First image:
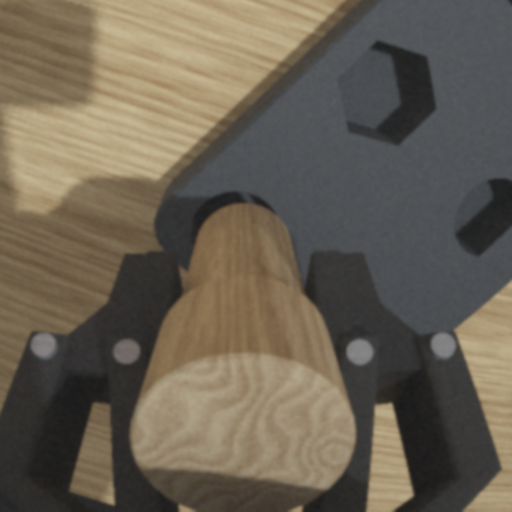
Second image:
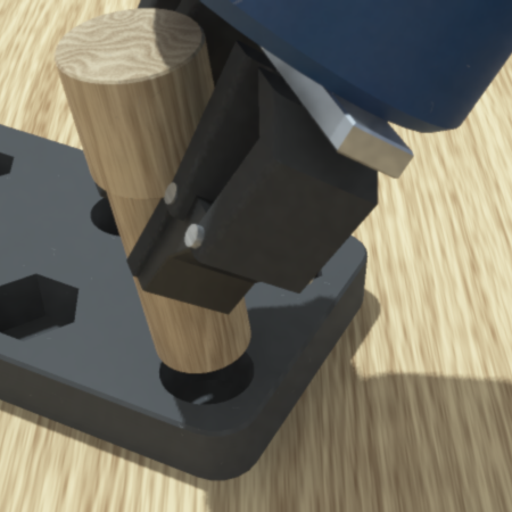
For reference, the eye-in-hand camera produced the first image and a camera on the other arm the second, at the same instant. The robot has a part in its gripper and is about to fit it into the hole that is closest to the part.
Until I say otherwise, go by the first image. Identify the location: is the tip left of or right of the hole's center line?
Right
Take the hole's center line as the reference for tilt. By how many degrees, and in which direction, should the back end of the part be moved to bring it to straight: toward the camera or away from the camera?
7°, away from the camera
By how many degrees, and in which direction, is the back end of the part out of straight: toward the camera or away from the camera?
7°, toward the camera
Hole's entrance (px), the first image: x=235, y=233
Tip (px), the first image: x=243, y=249
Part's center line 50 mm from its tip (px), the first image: x=243, y=336
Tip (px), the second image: x=203, y=338
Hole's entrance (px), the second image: x=207, y=370
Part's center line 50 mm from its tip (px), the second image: x=164, y=181
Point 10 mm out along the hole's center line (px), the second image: x=205, y=343
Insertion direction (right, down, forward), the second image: [-0.08, 0.68, 0.73]
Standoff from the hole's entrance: 0.0100 m
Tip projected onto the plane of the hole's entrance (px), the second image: x=205, y=364
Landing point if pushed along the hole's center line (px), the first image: x=243, y=233
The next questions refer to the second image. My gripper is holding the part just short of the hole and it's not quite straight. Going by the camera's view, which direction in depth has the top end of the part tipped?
Toward the camera
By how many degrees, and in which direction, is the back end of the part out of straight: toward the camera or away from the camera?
2°, toward the camera
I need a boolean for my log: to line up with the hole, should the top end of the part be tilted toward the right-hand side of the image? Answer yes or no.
yes
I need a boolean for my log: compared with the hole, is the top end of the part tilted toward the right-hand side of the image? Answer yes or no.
no
